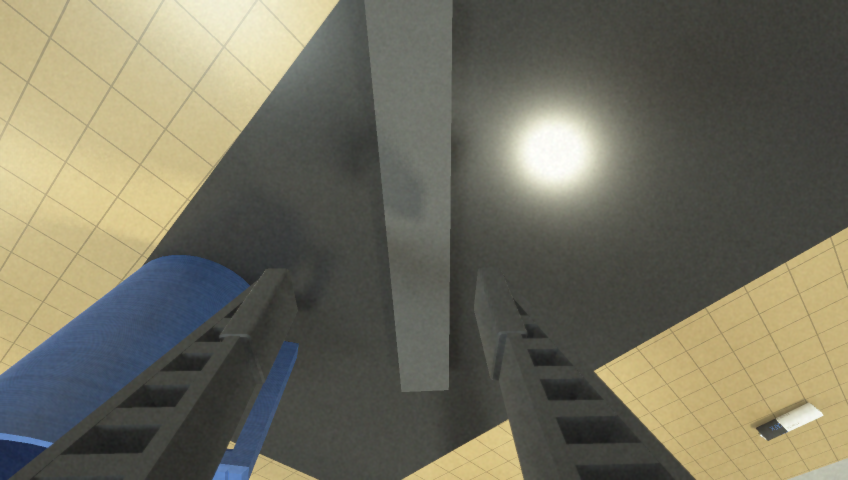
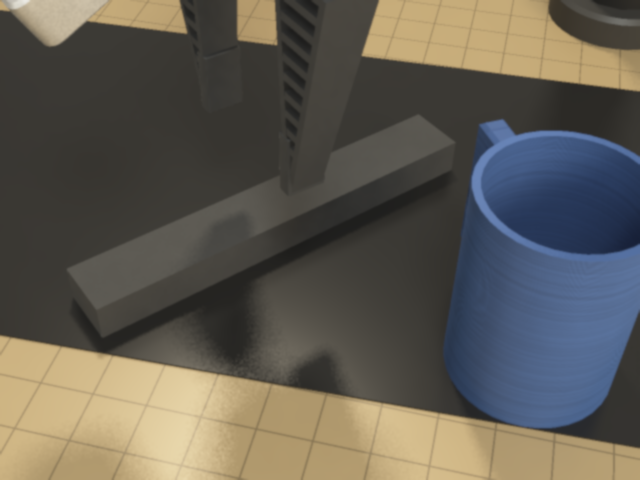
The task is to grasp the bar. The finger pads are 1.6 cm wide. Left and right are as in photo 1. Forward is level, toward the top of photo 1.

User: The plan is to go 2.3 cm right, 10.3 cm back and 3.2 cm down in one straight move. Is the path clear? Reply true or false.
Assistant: true
